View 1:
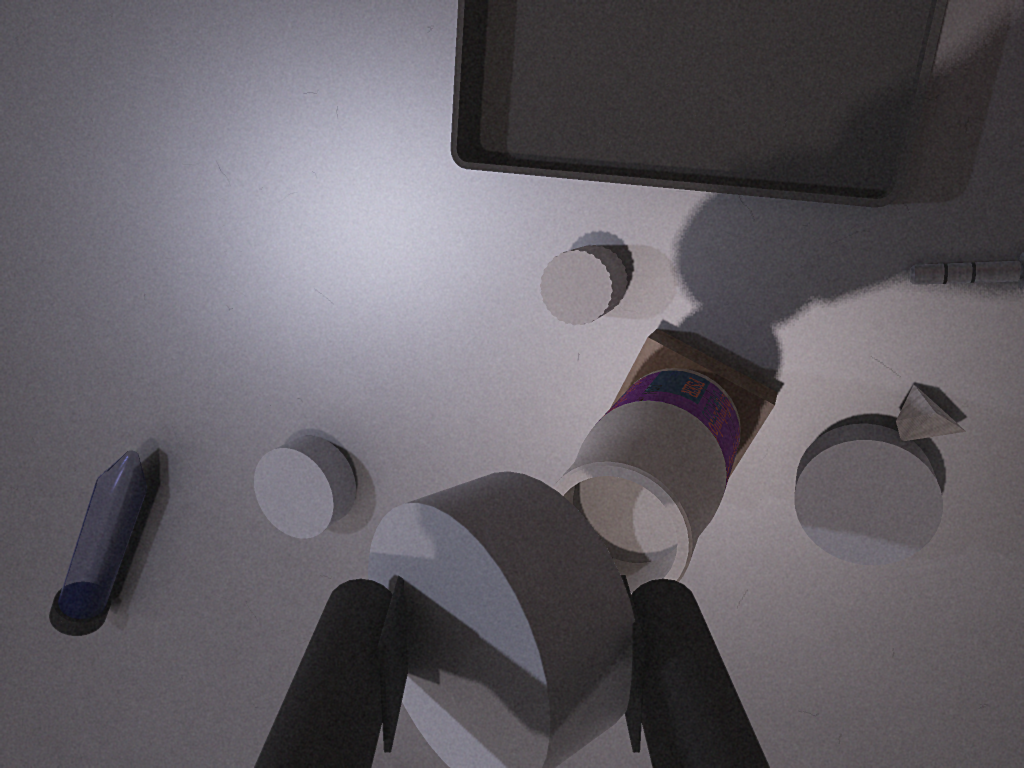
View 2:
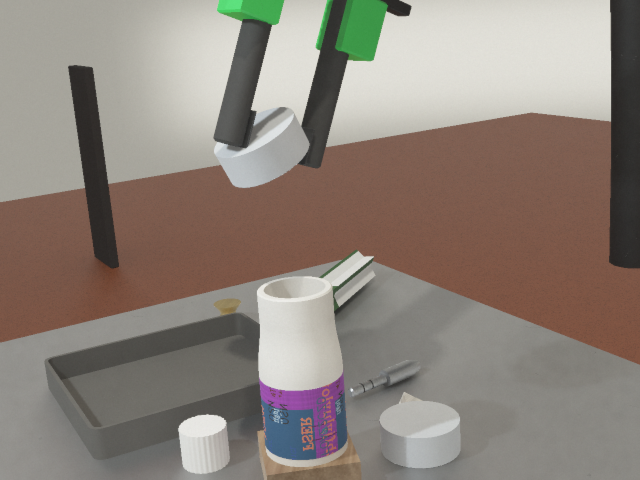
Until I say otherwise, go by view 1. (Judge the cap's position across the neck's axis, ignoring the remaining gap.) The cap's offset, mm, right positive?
2 mm
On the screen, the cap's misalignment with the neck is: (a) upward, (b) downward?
(a) upward
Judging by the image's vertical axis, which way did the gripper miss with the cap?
Up
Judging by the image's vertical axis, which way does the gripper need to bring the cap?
Down
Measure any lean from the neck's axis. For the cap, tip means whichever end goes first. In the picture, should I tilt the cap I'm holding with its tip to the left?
Yes
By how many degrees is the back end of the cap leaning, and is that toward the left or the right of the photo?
26°, toward the left.
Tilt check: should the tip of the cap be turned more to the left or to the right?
left
